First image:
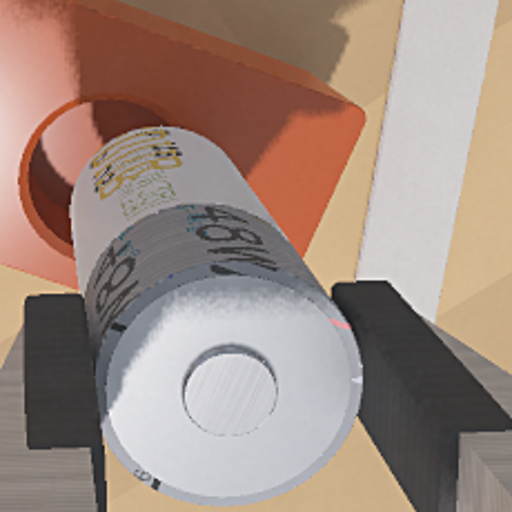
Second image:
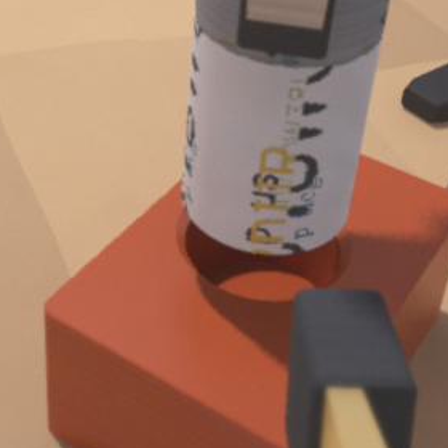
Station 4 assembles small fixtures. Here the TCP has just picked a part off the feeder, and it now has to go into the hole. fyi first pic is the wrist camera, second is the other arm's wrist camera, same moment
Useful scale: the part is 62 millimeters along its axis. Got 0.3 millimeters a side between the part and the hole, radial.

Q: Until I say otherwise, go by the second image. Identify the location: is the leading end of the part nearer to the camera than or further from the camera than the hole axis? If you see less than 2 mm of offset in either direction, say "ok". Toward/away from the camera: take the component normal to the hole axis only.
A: nearer
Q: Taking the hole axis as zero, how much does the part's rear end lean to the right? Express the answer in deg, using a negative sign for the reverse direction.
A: 0
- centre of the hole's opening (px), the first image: [109, 181]
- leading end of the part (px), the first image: [157, 210]
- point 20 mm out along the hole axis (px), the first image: [119, 216]
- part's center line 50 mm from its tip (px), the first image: [210, 343]
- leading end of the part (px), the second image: [264, 198]
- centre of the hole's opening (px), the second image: [263, 236]
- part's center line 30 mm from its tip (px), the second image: [281, 70]
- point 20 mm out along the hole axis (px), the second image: [273, 161]
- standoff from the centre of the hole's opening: 16.5 mm
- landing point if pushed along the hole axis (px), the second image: [256, 260]
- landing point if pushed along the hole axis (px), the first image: [146, 181]
